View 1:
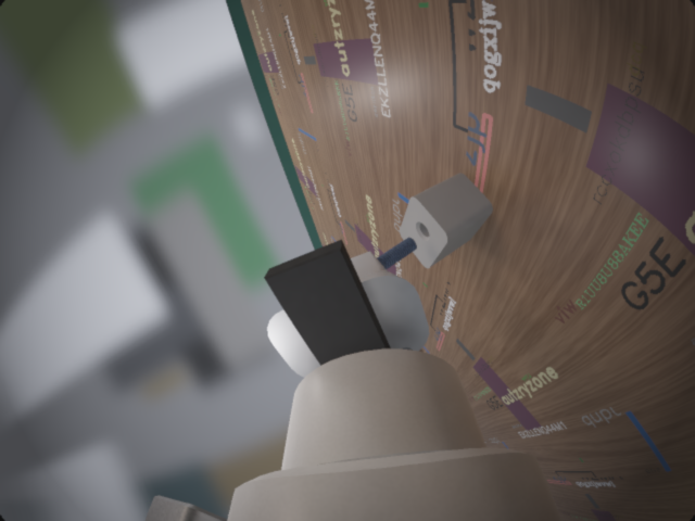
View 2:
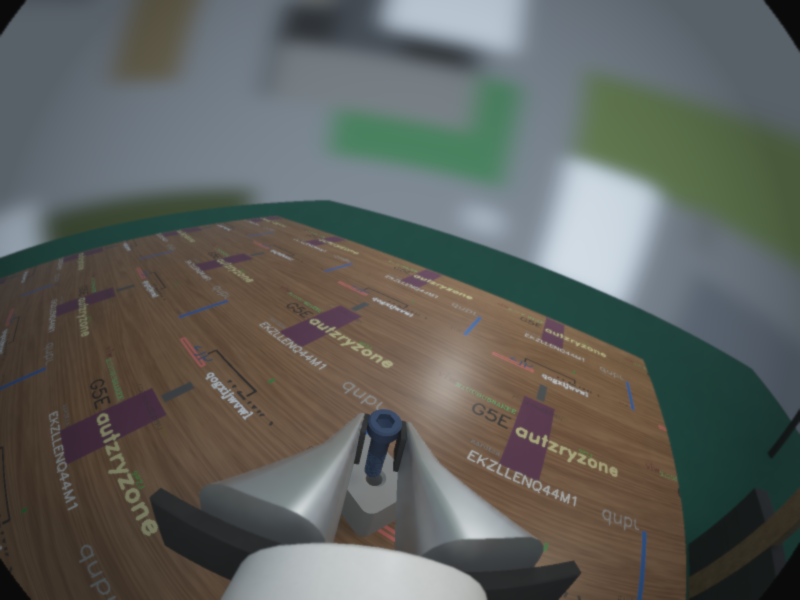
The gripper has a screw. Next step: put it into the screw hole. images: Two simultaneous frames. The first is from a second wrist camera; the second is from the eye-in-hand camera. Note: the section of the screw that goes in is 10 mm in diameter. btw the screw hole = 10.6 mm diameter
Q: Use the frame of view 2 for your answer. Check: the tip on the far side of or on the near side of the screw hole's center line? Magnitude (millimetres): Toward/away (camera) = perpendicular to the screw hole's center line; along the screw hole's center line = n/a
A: Near side, 2.7 mm
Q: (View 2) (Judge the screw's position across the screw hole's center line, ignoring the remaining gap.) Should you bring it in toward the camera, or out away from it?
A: Out away from it
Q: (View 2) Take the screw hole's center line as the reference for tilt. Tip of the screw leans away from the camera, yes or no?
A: Yes
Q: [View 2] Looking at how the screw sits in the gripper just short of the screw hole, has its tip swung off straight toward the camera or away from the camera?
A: Its tip has swung 5° away from the camera.
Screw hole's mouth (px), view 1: (422, 231)
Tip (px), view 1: (412, 243)
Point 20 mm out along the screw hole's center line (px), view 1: (399, 244)
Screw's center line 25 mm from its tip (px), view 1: (383, 262)
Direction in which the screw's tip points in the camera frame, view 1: [0.81, -0.51, 0.28]
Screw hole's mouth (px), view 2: (374, 477)
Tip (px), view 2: (372, 470)
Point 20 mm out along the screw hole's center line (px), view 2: (379, 461)
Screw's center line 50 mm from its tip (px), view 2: (384, 424)
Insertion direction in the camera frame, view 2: [-0.18, 0.89, 0.41]
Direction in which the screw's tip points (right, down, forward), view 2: [-0.17, 0.85, 0.49]
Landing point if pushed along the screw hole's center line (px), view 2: (370, 480)
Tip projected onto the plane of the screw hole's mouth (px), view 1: (425, 235)
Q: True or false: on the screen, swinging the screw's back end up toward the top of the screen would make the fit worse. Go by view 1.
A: False
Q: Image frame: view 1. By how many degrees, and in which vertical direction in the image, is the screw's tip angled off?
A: 2° up
